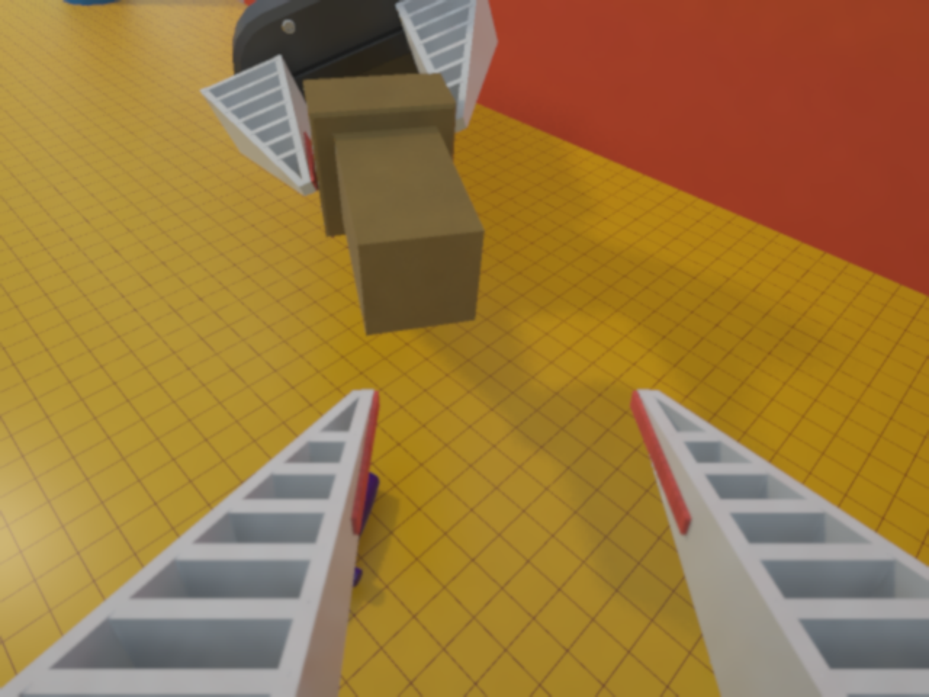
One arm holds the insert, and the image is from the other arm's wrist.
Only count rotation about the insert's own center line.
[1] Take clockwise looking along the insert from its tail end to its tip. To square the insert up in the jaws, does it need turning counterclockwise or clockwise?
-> Clockwise
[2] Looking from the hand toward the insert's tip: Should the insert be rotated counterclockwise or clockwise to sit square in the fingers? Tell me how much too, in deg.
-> Clockwise, 20°
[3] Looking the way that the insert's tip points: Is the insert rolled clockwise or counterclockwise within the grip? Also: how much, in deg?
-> Counterclockwise, 20°
